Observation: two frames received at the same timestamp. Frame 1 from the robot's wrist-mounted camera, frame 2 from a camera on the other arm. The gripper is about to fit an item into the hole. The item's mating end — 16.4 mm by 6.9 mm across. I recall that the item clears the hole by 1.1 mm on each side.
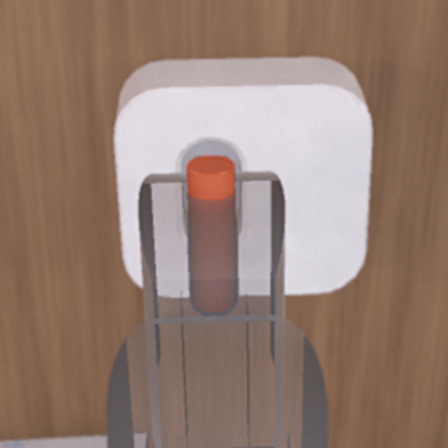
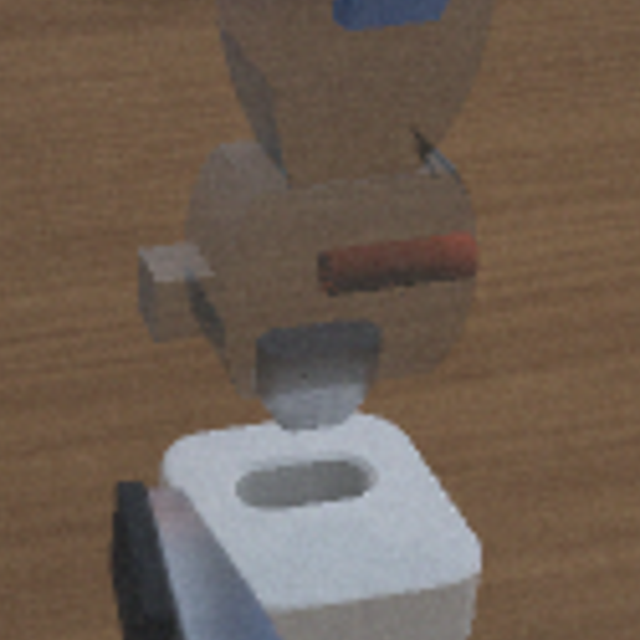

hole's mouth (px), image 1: (212, 199)
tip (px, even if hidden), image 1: (212, 223)
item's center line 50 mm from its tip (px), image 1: (217, 430)
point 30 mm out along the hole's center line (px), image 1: (214, 298)
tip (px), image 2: (312, 420)
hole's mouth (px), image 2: (302, 479)
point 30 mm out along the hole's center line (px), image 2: (318, 287)
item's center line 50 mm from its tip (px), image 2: (342, 64)
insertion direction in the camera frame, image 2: [0.04, 0.83, 0.56]
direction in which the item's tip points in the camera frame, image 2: [0.04, 0.83, 0.56]
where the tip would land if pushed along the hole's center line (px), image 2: (307, 478)
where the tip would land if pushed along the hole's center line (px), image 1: (211, 195)
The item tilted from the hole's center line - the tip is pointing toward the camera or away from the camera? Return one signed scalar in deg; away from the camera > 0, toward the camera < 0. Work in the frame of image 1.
0
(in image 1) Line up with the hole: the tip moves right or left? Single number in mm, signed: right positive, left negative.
+0.1
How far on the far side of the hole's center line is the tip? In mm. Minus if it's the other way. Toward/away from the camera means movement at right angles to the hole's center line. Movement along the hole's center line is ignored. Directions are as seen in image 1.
-0.7
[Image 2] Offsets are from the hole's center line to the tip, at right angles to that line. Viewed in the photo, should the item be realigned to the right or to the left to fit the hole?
Left
